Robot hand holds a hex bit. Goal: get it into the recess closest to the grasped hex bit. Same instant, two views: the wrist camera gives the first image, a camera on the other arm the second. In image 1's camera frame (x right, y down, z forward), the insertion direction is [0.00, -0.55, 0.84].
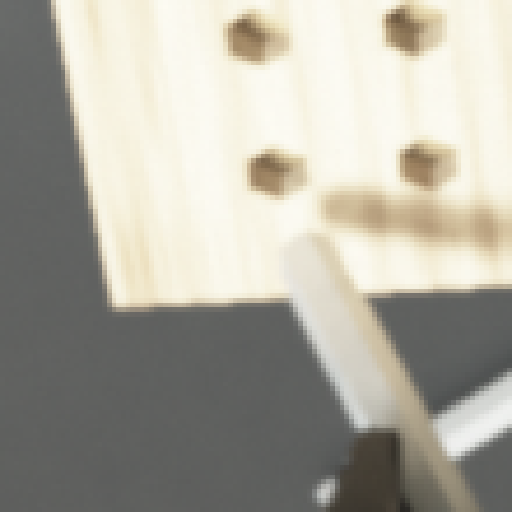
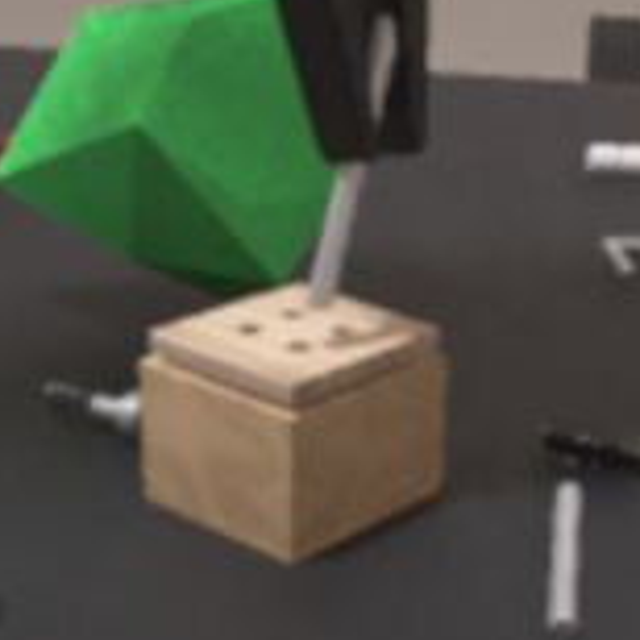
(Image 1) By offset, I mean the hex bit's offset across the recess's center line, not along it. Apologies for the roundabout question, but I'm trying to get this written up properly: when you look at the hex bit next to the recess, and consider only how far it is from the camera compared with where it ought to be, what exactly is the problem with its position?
It's too far from the camera

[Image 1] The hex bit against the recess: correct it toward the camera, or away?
toward the camera

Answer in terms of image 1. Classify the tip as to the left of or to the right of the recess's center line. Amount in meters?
0.0028 m right

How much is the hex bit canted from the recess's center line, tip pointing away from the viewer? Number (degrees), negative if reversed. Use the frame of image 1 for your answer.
4

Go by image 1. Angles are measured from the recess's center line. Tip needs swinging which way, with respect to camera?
Toward the camera.
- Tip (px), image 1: [303, 252]
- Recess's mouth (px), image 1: [277, 174]
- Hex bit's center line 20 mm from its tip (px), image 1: [380, 399]
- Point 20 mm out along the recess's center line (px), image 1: [261, 325]
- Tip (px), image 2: [316, 309]
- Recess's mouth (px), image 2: [299, 346]
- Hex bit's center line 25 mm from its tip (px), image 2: [348, 186]
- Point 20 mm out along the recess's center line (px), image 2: [299, 250]
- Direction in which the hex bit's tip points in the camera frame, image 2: [-0.27, 0.95, 0.17]
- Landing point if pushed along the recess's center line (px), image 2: [316, 346]
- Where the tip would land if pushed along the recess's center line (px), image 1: [308, 196]
